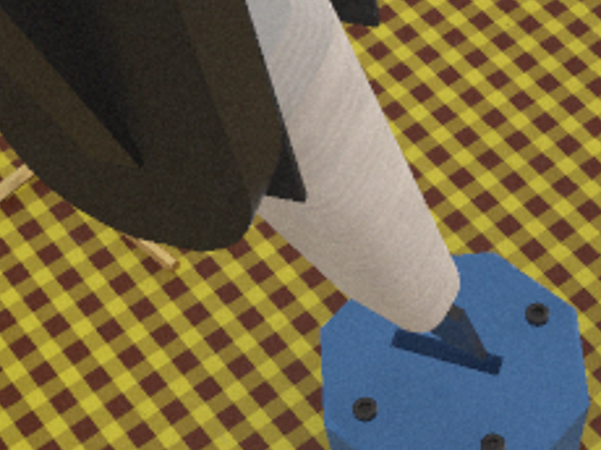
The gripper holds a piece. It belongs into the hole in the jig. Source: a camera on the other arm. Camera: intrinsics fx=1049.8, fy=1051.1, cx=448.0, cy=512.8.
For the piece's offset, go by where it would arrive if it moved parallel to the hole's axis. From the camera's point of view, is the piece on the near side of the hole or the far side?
The near side.
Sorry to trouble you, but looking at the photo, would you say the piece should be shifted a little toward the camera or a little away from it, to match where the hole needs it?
away
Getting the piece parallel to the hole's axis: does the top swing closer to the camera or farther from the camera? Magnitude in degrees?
22 degrees farther
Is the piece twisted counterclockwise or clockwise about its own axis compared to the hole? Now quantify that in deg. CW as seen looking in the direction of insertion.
14 degrees clockwise
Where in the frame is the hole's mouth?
(446, 351)
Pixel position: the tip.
(442, 336)
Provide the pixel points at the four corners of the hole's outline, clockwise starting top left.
(396, 327), (504, 357), (497, 376), (389, 346)
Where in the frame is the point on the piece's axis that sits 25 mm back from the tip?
(423, 311)
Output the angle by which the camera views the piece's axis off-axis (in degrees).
11
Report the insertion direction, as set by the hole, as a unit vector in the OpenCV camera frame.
[0.01, 0.36, 0.93]
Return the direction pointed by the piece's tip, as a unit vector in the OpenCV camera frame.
[0.11, -0.02, 0.99]
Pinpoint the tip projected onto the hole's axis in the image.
(446, 316)
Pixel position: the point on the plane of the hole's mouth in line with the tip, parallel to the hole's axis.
(443, 370)
